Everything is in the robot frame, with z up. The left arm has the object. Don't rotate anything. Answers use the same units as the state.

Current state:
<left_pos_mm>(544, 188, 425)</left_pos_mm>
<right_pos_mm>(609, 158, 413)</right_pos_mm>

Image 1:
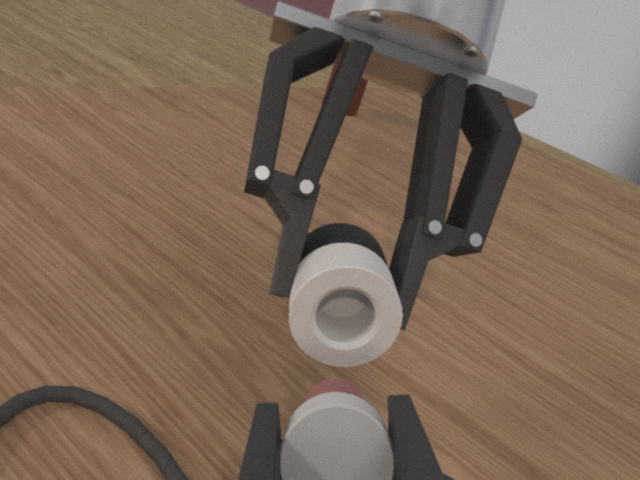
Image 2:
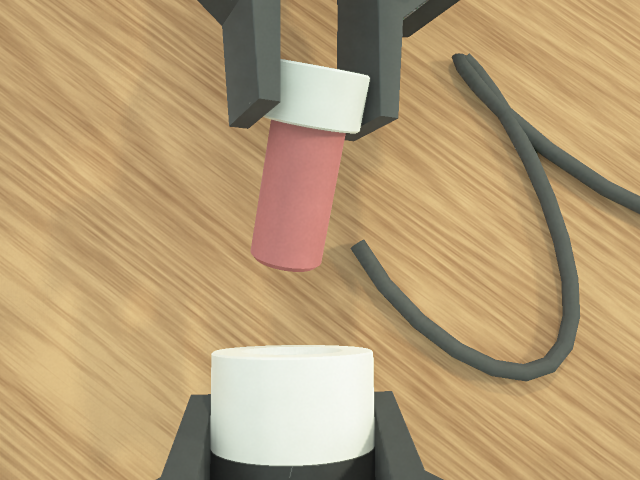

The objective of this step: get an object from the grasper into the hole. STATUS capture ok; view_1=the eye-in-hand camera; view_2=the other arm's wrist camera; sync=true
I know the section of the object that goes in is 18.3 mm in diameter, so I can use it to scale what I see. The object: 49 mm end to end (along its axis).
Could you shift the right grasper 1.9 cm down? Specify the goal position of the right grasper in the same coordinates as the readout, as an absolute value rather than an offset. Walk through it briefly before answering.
Now at (609, 158, 413)
Move by (0, 0, -19)
x: 609 + 0 = 609
y: 158 + 0 = 158
z: 413 - 19 = 394
So: (609, 158, 394)
